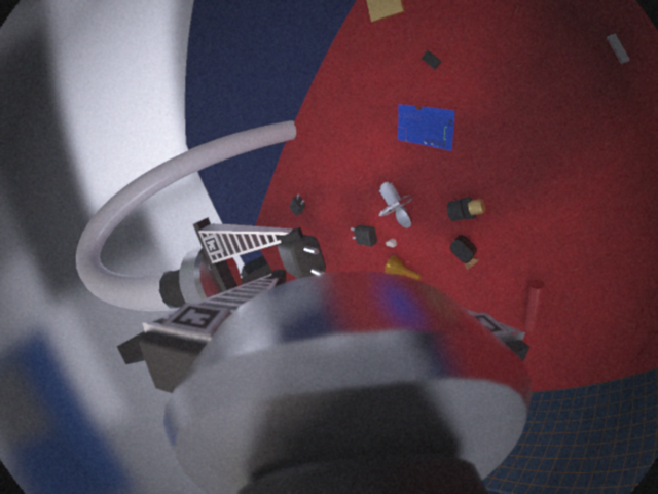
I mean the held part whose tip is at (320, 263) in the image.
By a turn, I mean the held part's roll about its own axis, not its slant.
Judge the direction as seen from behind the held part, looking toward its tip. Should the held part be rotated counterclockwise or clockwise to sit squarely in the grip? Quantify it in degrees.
2° clockwise
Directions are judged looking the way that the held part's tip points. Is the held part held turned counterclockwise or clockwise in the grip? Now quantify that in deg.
2° counterclockwise
